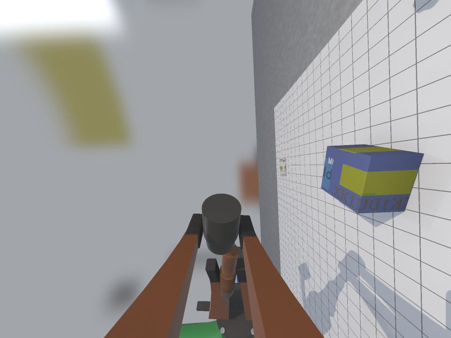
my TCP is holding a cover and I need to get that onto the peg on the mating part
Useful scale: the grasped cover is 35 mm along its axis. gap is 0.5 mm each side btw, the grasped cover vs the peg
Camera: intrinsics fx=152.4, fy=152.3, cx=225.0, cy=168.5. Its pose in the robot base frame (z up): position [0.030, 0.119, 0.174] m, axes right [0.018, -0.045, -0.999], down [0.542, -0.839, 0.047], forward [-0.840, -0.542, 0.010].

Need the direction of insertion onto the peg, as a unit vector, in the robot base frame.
[0.00, -1.00, 0.08]
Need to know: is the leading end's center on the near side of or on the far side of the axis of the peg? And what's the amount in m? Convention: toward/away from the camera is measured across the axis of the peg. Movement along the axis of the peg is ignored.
near side, 0.0010 m
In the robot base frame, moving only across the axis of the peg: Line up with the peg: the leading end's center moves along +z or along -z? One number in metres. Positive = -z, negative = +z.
0.0077
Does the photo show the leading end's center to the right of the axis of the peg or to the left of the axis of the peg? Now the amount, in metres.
left, 0.0077 m
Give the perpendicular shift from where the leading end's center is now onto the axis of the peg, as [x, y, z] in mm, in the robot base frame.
[-0.4, -0.6, -7.7]
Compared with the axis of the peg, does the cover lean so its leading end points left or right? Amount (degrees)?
0 degrees
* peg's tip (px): [230, 249]
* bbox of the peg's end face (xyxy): [223, 242, 237, 256]
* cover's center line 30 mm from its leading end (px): [221, 212]
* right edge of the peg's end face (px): [237, 250]
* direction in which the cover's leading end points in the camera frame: [-0.03, 0.84, 0.54]
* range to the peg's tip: 13.3 cm
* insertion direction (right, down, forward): [-0.04, 0.84, 0.54]
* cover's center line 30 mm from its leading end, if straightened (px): [221, 212]
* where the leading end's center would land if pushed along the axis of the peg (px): [220, 249]
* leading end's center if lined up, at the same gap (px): [231, 240]
